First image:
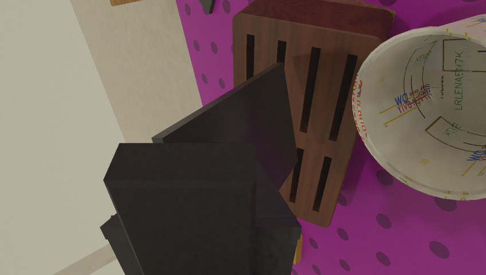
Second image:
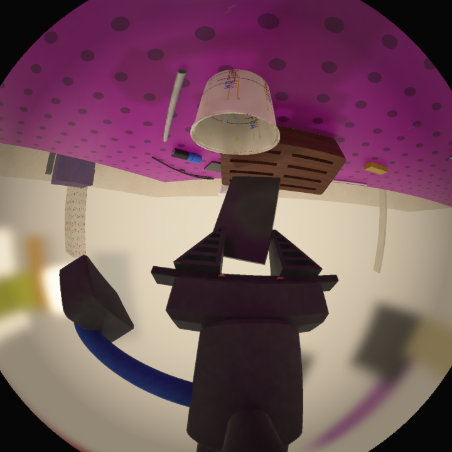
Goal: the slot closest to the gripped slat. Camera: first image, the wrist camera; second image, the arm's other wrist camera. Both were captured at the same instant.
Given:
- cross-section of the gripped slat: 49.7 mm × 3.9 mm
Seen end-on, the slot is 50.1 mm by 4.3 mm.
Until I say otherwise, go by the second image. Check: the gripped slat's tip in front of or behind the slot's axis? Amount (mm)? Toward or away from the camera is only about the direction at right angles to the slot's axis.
behind, 5 mm
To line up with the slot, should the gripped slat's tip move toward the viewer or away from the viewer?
toward
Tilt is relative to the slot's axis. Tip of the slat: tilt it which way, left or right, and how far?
12° to the left
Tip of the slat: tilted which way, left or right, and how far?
12° to the right
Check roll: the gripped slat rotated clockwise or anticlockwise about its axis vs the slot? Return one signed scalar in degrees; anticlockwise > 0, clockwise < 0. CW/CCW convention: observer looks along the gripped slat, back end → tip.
19
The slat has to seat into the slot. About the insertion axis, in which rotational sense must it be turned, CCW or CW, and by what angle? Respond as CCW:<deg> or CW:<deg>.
CW:19
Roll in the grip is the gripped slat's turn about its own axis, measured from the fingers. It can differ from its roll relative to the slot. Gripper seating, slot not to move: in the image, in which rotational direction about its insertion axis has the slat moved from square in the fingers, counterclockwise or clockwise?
Counterclockwise
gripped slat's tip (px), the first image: (287, 114)
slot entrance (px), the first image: (309, 94)
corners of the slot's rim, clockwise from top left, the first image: (311, 46), (320, 48), (306, 133), (299, 131)
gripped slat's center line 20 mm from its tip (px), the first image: (272, 130)
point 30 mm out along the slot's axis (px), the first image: (288, 127)
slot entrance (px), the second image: (253, 162)
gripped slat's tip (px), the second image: (255, 177)
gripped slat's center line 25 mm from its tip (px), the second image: (250, 197)
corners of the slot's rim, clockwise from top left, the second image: (229, 159), (277, 163), (276, 166), (229, 162)
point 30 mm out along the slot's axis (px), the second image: (254, 183)
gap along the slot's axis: 18 mm
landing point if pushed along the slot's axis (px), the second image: (255, 165)
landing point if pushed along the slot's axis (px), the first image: (299, 95)
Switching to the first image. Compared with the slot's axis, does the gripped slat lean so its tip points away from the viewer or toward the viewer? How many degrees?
away, 11°
